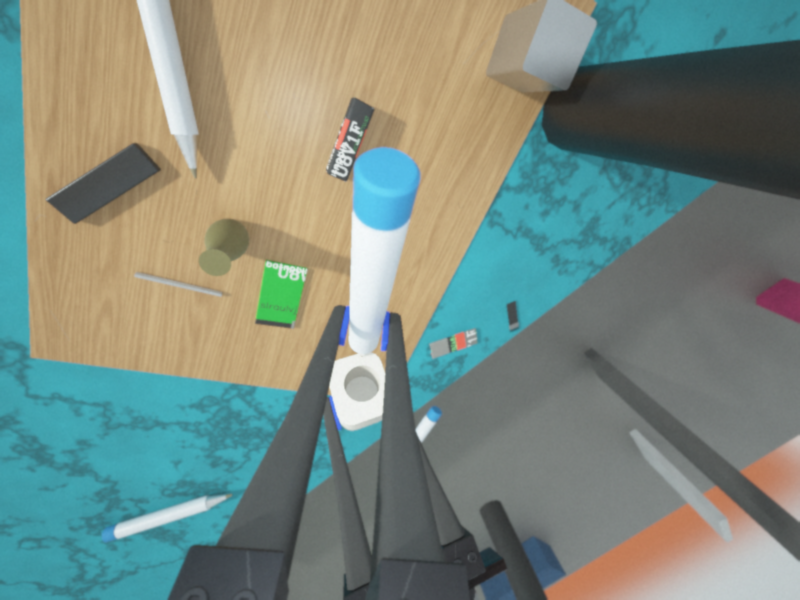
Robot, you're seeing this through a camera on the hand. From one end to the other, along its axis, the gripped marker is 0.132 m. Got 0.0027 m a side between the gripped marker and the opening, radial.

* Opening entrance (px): (362, 383)
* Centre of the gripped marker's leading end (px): (361, 355)
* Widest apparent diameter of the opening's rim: 37 px
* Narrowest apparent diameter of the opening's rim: 36 px
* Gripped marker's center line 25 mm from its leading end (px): (363, 340)
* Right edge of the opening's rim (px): (380, 383)
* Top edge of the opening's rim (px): (363, 365)
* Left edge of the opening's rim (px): (343, 382)
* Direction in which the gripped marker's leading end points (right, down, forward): [-0.14, 0.45, 0.88]
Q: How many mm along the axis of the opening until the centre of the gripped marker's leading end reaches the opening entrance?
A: Unclear from nearly end-on: probably 0 to 6 mm. A look from the side would settle it.
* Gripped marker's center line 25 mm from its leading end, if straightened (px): (362, 340)
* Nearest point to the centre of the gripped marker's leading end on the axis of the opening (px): (362, 383)
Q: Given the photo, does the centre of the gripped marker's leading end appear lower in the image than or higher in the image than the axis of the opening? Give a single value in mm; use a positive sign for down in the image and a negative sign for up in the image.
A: -15.3
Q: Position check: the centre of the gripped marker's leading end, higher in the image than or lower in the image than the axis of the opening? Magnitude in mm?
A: 15.3 mm higher
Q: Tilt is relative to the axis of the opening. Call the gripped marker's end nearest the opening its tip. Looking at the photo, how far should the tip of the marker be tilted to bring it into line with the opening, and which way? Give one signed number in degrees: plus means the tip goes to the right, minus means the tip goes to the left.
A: 2°
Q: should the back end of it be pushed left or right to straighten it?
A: left
